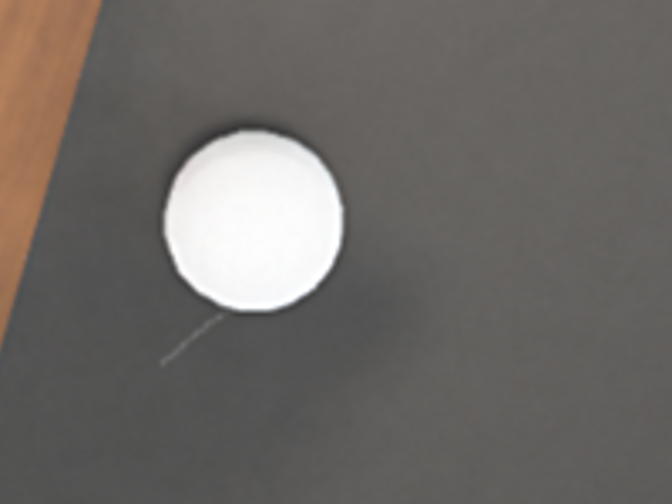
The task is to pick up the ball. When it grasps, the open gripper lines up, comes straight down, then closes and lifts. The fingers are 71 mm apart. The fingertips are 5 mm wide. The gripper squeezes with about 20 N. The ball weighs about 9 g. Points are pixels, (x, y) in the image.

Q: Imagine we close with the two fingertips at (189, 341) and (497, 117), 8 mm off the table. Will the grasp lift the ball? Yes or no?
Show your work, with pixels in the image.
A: Way in: clear.
The fingers overlap it by 16 mm from their tips.
They only catch its edge, so the first finger pushes it aside.
Answer: No
